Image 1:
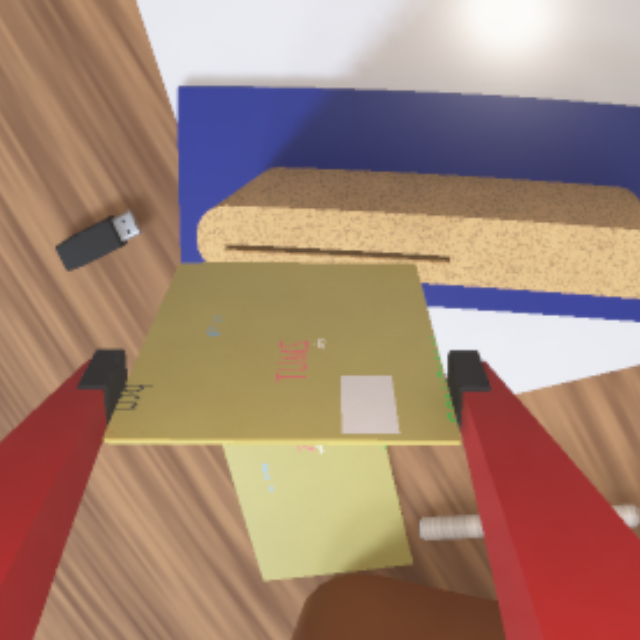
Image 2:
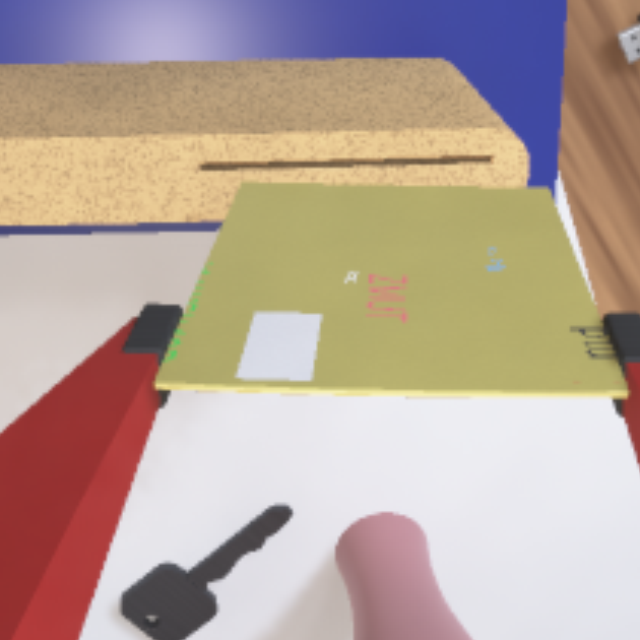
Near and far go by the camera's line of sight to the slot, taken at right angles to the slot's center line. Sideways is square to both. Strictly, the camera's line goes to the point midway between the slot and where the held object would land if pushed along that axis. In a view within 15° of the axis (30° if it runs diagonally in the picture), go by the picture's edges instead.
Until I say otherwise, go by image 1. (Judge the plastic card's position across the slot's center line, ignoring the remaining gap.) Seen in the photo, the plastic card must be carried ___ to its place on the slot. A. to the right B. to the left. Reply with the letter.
A

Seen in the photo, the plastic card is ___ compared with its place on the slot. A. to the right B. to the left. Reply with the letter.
B

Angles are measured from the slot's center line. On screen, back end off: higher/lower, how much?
Lower, 3°

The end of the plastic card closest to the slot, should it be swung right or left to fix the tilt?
It should be swung right.

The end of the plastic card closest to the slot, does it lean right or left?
It leans left.
